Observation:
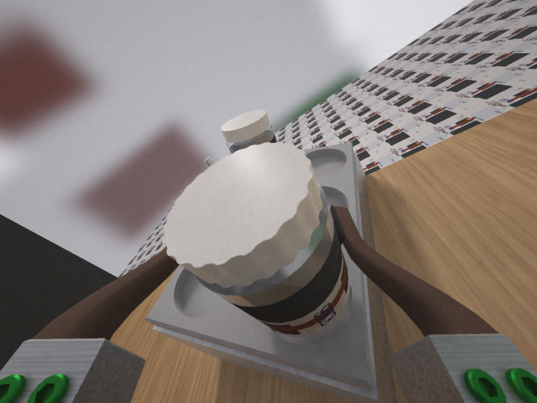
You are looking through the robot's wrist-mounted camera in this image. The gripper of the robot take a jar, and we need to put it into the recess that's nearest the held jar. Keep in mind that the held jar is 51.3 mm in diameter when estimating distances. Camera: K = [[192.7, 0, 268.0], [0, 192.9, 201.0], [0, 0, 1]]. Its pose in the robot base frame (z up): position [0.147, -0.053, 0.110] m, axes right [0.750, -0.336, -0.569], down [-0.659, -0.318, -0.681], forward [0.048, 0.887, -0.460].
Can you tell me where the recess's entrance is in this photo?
(302,288)

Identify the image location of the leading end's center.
(298,280)

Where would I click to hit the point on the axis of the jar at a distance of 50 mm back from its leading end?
(258,225)

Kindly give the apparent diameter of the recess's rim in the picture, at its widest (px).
95 px

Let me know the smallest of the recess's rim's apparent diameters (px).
93 px

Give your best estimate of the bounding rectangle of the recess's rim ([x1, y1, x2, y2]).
[258, 249, 352, 344]

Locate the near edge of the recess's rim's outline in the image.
(324,340)

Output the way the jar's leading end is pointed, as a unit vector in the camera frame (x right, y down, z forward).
[0.39, 0.66, 0.64]

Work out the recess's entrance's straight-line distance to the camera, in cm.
12.2 cm

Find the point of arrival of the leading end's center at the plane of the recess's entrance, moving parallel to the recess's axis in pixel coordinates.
(302,289)

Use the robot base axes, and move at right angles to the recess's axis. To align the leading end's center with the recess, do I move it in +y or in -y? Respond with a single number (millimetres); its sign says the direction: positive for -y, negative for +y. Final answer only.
-0.4

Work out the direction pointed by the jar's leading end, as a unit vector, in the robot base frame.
[-0.11, 0.23, -0.97]

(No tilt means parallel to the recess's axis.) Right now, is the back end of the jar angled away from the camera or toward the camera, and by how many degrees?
Toward the camera, 2 degrees

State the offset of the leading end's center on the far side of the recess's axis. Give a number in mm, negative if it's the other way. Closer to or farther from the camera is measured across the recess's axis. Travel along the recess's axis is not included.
-0.4

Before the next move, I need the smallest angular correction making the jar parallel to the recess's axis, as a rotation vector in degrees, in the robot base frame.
[-1, 6, 2]
